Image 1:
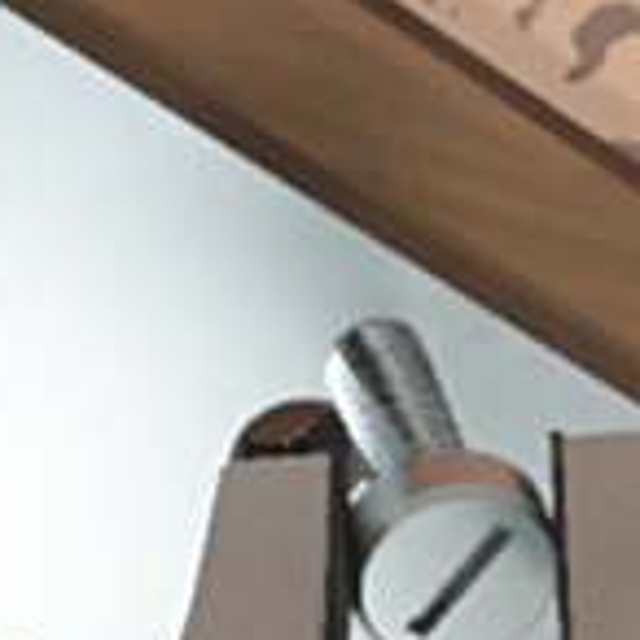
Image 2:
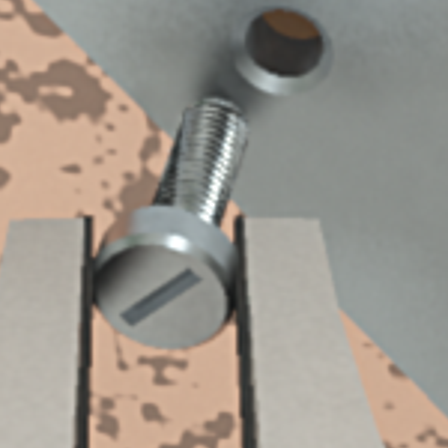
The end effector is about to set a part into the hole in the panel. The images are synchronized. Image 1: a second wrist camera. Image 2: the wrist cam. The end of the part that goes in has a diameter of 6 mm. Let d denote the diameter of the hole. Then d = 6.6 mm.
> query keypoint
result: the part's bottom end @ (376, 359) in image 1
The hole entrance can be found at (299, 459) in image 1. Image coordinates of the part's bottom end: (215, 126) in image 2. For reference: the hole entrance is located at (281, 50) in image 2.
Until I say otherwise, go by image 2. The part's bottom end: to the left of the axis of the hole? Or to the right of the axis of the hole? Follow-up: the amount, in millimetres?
3.0 mm left

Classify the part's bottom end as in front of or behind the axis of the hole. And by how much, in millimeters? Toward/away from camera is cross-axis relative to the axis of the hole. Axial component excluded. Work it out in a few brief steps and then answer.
Image 2: leading end at (215, 126), hole at (281, 50)
Image 1: leading end at (376, 359), hole at (299, 459)
Let g be the gap along the axis, d the offset away from image 2's camera, and s the offset to the right in image 2
s ≈ -3.0 mm
In image 2 it looks 7.7 mm out along the axis: 0.56 g + 0.83 d + 0.01 s = 7.7
In image 1 it looks -3.9 mm out along the axis: 0.57 g - 0.74 d - 0.35 s = -3.9
Solving: g = 1.8 mm, d = 8.1 mm
Final answer: 8.1 mm behind
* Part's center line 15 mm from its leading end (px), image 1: (429, 499)
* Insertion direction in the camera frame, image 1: [-0.23, -0.53, 0.81]
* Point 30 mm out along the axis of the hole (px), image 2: (202, 273)
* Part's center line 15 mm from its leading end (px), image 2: (180, 234)
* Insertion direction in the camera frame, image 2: [0.23, -0.60, 0.77]
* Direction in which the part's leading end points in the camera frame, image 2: [0.20, -0.60, 0.77]
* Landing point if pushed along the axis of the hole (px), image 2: (220, 113)
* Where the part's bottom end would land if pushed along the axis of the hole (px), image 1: (369, 342)

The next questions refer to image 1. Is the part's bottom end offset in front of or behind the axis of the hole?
In front

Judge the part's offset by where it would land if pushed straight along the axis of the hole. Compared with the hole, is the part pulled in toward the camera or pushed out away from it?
Pulled in

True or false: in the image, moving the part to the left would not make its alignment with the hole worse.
True

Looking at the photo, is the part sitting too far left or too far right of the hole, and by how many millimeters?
Too far right, 6.4 mm
